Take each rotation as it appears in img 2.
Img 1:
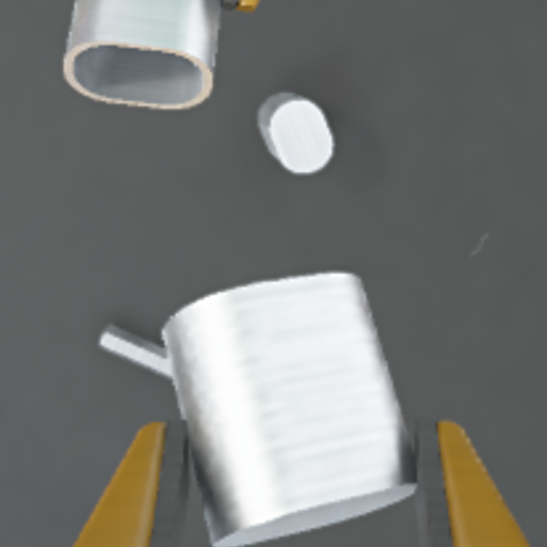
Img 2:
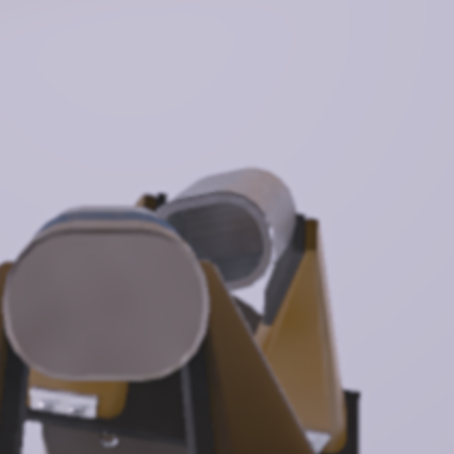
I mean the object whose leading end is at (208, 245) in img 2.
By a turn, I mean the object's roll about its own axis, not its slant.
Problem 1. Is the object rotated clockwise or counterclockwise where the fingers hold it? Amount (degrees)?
23° counterclockwise
